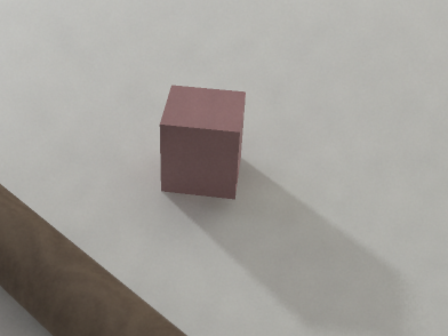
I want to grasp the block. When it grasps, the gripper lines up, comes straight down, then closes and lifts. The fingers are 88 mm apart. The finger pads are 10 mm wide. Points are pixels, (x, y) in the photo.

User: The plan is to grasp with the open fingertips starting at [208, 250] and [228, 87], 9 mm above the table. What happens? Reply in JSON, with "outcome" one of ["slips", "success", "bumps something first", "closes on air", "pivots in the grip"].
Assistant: {"outcome": "success"}
